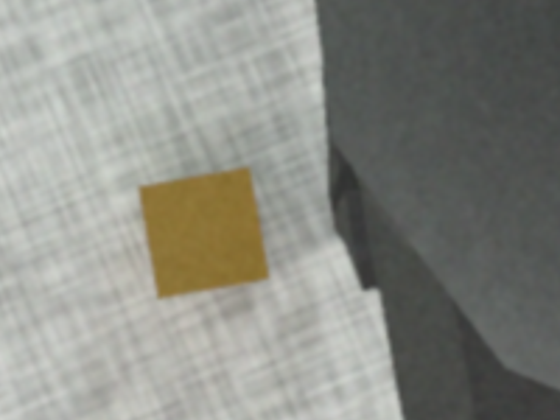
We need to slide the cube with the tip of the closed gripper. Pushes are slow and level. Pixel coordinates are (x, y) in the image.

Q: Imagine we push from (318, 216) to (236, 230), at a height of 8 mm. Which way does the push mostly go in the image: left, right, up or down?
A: left

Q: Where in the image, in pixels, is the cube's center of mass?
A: (202, 235)

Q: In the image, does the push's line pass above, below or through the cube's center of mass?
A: Through it

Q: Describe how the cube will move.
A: It slides along with almost no turn.
